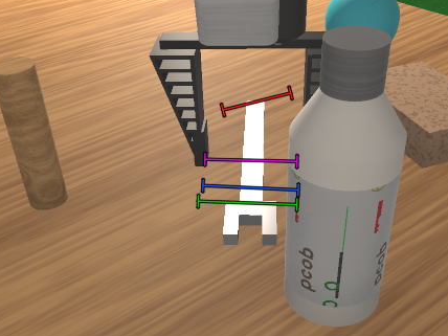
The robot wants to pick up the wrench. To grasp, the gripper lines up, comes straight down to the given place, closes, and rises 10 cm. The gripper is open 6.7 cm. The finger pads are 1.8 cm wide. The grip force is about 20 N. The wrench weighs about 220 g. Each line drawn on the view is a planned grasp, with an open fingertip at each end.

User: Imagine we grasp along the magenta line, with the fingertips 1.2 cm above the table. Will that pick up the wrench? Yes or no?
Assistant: No
